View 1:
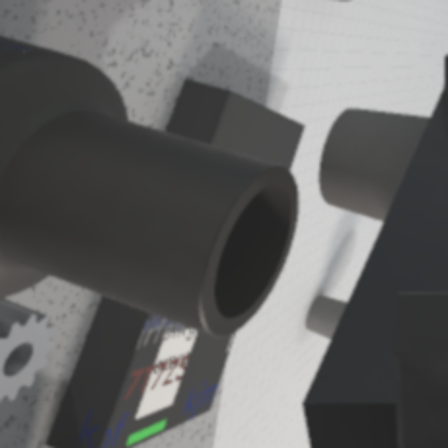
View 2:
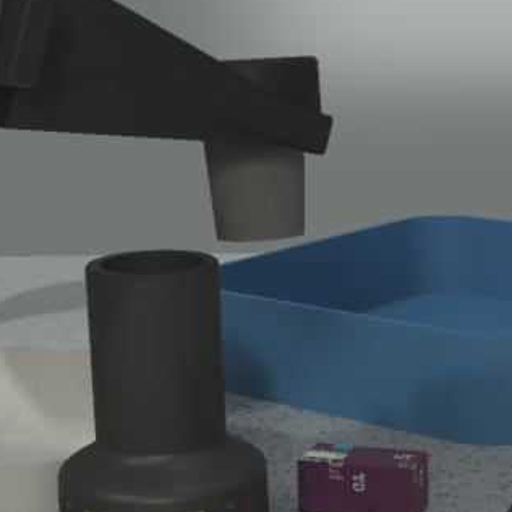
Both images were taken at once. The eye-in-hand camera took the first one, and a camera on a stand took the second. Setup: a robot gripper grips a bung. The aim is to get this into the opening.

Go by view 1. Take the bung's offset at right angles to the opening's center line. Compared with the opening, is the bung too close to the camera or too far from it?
Too far
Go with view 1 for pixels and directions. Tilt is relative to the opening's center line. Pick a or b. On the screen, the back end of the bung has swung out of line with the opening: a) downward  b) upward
b
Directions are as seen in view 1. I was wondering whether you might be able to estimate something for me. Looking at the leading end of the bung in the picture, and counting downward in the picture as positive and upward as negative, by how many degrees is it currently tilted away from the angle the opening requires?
+3°
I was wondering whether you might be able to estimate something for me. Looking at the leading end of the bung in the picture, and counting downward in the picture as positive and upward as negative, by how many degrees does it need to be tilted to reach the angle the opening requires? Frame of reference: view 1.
-3°
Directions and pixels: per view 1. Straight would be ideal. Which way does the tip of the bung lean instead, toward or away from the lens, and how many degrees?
Away from the lens, 4°
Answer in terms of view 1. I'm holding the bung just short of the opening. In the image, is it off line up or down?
up
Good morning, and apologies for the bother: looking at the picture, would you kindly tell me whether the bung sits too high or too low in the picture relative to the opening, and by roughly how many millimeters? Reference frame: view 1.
Too high, by 22.4 mm
